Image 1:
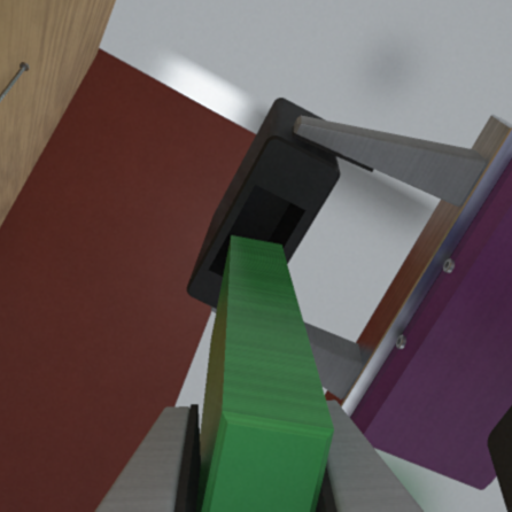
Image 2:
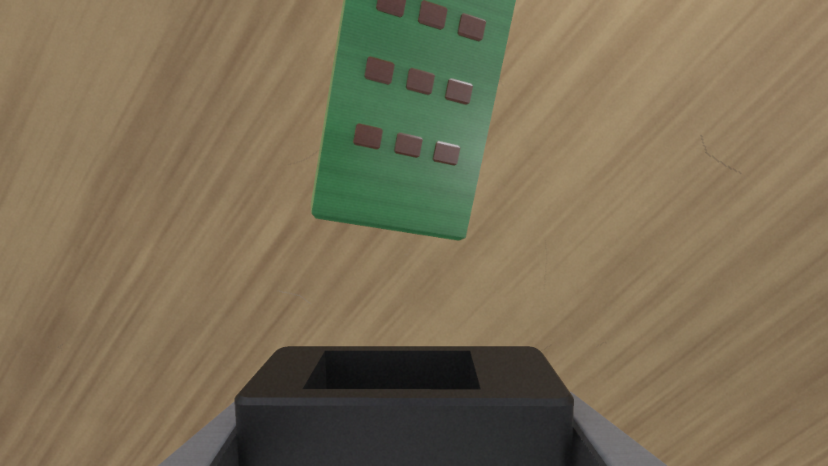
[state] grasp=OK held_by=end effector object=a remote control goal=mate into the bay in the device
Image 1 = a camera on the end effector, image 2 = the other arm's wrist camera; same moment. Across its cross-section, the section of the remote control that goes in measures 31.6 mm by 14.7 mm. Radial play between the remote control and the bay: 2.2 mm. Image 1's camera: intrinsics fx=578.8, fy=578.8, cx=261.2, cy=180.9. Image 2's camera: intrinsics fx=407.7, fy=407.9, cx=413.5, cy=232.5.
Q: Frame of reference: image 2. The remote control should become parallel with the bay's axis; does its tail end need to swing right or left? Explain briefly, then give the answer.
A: Tip at (385, 225)
30 mm back along its center line: (411, 83)
If it were straight, that would be at (382, 80)
The difference has a component of 28.9 px right
At about 4.85 px/mm, that's 28.9 / 4.85 = 6.0 mm
Its tail end leans asin(6.0 / 30) = 12° that way, so its tip points left
=> left
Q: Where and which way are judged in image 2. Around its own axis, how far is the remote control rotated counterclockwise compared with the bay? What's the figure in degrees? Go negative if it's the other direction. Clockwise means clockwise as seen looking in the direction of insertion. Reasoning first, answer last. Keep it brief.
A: Across its tip, its midline runs from (315, 214) to (448, 235)
Matched to the bay, that would run from (317, 212) to (452, 238)
So it's rolled about 16° counterclockwise
=> 16
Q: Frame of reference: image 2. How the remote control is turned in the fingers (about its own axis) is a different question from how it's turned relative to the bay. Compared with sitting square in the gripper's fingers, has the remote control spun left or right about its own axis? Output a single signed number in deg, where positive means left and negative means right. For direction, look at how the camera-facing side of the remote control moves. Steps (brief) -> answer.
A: Across its tip, its midline runs from (315, 214) to (448, 235)
Square in the fingers, that would run from (317, 216) to (442, 232)
So it's rolled about 13° left
=> 13
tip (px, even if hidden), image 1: (245, 291)
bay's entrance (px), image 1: (255, 240)
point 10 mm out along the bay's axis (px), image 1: (253, 253)
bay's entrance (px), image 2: (394, 367)
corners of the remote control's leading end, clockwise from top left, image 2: (314, 210), (440, 230), (458, 240), (315, 218)
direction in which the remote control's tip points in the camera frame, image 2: [-0.19, 0.97, 0.13]
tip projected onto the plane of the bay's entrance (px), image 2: (387, 367)
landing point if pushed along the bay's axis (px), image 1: (253, 244)
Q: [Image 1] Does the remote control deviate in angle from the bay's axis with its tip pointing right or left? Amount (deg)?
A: left, 4°
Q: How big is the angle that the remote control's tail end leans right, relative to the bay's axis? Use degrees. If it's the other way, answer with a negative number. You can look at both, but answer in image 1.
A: 4
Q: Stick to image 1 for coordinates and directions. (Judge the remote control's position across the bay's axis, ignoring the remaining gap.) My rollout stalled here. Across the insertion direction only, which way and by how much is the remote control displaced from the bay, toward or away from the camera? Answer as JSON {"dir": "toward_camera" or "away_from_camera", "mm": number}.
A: {"dir": "away_from_camera", "mm": 1.4}
